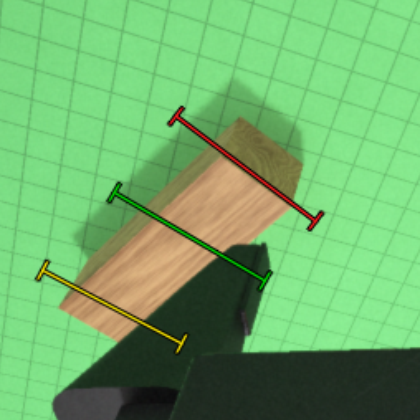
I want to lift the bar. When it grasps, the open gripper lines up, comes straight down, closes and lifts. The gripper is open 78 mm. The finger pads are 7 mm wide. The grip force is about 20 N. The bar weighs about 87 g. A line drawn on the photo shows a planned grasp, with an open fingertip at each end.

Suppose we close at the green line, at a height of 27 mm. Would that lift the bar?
Yes
